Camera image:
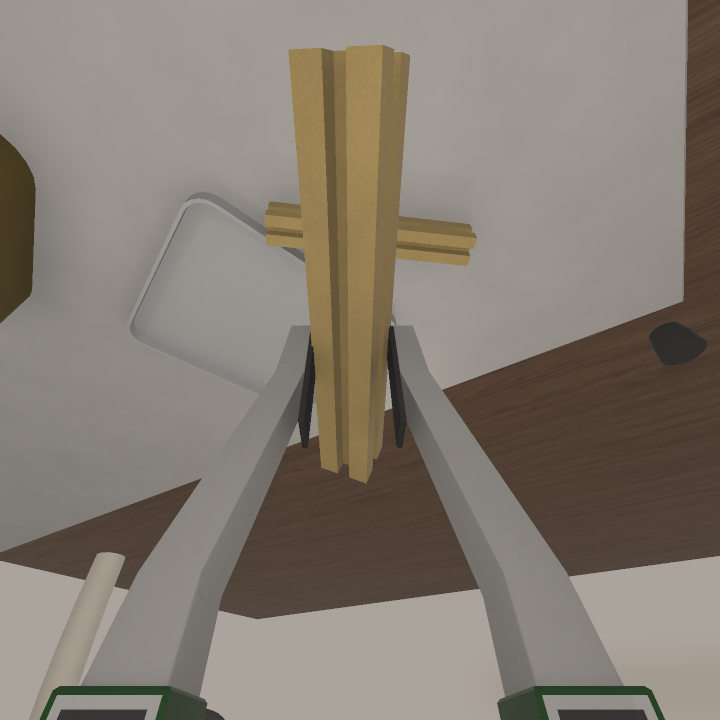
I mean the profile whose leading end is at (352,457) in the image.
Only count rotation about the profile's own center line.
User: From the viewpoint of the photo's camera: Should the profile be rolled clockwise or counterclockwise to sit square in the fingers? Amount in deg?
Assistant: Counterclockwise, 22°

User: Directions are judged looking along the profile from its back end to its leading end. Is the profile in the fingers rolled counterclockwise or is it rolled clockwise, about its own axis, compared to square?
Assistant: Clockwise

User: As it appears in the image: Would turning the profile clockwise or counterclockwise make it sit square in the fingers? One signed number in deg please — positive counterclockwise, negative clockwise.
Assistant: 22

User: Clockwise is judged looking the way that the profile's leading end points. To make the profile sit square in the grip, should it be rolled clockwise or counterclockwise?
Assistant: Counterclockwise
